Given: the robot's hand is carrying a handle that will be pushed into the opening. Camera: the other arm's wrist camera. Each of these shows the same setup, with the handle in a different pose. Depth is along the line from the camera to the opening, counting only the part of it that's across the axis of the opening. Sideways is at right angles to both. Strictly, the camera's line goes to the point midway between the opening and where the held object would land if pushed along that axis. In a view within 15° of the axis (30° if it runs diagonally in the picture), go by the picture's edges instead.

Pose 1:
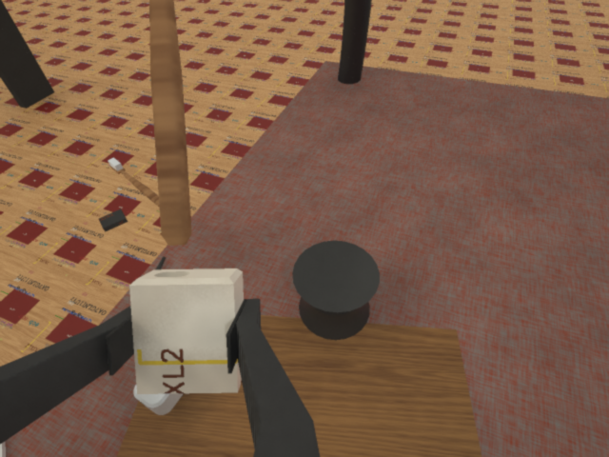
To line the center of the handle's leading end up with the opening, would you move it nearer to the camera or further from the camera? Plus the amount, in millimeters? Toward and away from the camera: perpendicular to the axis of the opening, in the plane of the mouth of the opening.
Nearer, 8 mm
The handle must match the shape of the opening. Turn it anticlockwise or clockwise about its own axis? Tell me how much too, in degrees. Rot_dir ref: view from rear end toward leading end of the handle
Anticlockwise, 3 degrees
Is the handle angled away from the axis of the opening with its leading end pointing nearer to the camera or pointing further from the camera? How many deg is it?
Nearer, 2 degrees
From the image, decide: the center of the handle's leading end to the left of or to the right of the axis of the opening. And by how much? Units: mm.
Right, 2 mm
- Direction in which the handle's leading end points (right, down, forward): [0.04, 1.00, 0.08]

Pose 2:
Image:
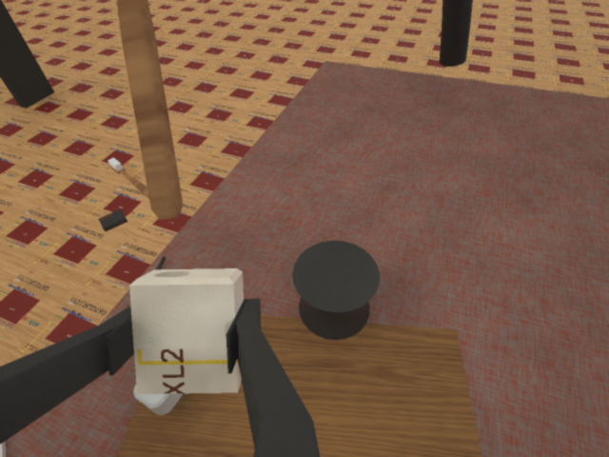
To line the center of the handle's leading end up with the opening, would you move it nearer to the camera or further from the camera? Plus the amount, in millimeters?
0 mm
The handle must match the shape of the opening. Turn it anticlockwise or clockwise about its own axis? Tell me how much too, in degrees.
Anticlockwise, 10 degrees
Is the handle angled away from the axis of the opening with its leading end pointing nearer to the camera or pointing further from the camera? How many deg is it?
Nearer, 3 degrees
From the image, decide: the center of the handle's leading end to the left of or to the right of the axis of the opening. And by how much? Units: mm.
0 mm
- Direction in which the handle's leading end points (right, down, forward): [0.13, 0.99, 0.10]
